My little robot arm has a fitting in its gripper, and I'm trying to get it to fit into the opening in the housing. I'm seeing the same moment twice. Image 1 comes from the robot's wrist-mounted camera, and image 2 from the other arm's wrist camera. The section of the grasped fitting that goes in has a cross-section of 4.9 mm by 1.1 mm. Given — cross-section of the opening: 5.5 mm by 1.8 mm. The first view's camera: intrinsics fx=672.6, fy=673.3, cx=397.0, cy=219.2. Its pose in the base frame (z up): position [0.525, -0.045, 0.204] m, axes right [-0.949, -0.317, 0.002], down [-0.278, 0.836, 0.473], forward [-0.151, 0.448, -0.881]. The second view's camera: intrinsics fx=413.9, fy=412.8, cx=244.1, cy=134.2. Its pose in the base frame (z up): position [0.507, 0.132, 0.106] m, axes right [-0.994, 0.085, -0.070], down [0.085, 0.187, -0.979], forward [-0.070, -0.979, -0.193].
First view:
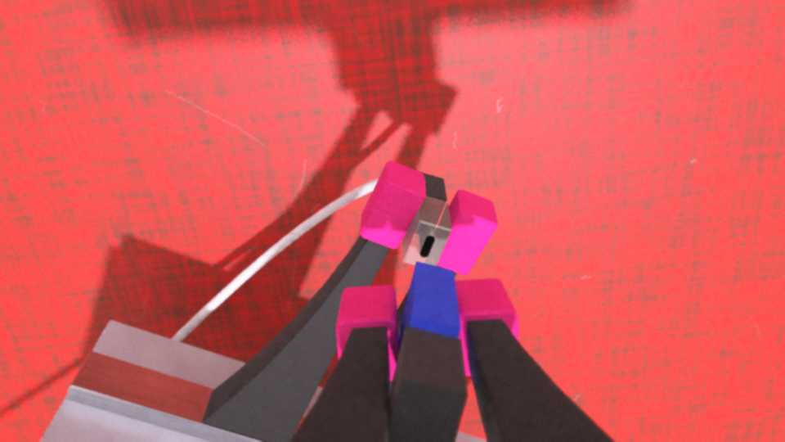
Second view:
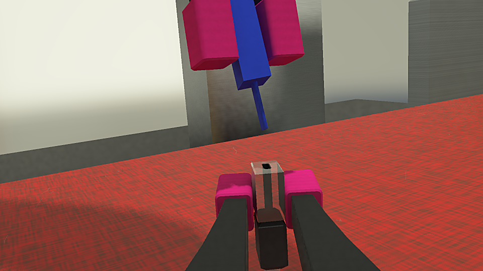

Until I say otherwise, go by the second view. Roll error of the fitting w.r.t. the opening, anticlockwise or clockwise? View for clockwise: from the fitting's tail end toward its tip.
Anticlockwise

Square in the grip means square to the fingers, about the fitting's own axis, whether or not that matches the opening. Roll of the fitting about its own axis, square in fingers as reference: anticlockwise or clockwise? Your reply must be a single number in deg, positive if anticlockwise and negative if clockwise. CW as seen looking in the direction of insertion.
-17

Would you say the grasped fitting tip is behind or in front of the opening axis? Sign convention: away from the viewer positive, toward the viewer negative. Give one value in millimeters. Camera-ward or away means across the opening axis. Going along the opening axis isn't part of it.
-1.2

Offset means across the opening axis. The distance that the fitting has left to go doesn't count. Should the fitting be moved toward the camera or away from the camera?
away from the camera

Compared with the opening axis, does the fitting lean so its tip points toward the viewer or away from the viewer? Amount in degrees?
Toward, 14 degrees

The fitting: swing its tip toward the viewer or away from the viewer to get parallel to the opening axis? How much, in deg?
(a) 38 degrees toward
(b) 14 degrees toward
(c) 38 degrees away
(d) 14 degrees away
d

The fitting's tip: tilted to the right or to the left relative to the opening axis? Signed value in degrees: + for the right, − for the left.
+10

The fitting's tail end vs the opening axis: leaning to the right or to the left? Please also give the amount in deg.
Left, 10 degrees
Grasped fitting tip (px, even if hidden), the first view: [427, 276]
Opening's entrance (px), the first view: [427, 246]
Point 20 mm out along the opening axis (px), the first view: [432, 299]
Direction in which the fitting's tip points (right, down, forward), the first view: [0.05, -0.20, 0.98]
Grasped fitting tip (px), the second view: [264, 129]
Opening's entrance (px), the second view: [266, 166]
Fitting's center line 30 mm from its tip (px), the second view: [238, 20]
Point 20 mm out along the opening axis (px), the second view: [262, 92]
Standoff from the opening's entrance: 10.4 mm
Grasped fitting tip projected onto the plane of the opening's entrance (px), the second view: [266, 167]
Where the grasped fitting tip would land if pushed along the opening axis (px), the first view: [425, 251]
